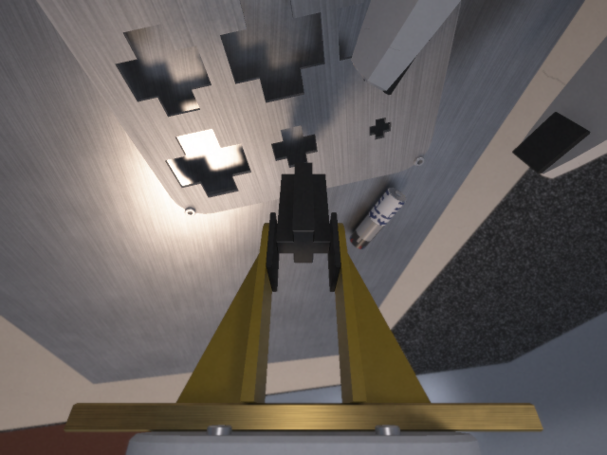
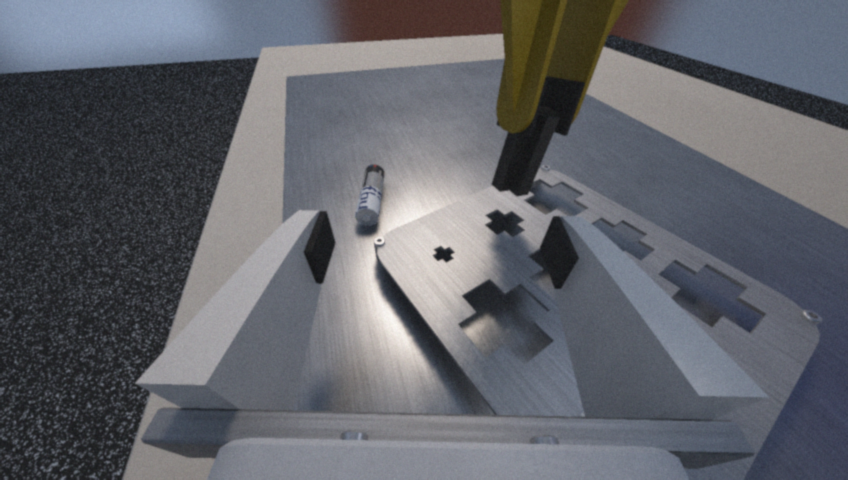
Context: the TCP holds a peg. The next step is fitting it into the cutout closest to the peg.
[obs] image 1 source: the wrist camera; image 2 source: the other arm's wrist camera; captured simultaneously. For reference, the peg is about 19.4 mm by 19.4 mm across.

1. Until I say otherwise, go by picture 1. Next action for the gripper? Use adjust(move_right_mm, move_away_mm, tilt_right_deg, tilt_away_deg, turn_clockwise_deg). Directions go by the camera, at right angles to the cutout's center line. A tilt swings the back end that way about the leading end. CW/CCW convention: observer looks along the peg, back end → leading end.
adjust(-0.2, -2.4, 9, 0, -9)
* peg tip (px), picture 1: (303, 180)
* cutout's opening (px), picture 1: (294, 147)
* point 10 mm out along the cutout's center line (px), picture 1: (297, 159)
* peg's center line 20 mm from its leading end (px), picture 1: (303, 211)
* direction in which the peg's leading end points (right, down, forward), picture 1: [0.00, -0.75, 0.66]
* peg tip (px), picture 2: (510, 186)
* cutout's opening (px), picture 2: (504, 222)
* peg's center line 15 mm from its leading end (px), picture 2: (519, 159)
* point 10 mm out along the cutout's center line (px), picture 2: (508, 208)
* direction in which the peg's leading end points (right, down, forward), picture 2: [-0.14, 0.76, 0.63]
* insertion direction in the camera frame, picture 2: [-0.01, 0.71, 0.71]
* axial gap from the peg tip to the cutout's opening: 23.3 mm
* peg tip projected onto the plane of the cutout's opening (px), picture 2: (501, 220)
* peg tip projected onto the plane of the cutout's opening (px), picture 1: (296, 151)
